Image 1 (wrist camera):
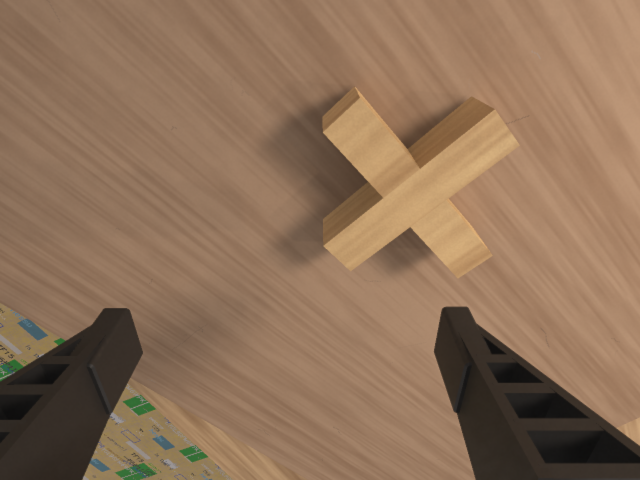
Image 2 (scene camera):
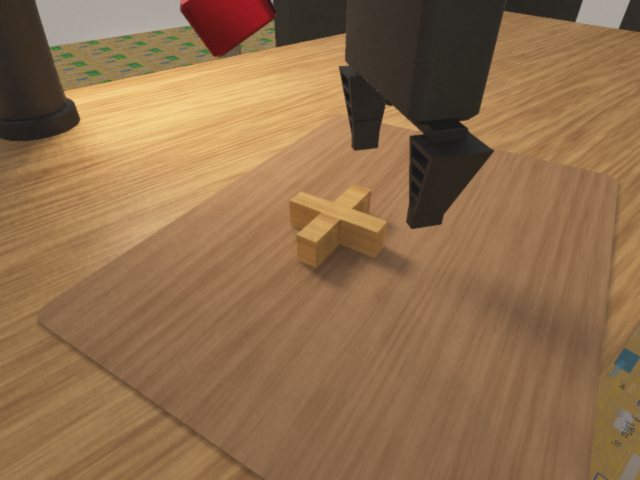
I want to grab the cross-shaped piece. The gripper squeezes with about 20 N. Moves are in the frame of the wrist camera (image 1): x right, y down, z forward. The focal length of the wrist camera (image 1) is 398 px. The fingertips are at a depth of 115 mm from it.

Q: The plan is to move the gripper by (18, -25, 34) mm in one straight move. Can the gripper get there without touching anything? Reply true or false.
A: true

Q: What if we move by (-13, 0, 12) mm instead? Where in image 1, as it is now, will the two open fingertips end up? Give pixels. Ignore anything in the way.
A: (112, 322) and (385, 321)

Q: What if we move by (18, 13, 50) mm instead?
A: (236, 335) and (445, 334)

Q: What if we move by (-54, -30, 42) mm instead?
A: (51, 230) and (270, 229)

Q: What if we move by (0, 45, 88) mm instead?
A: (216, 379) and (386, 378)
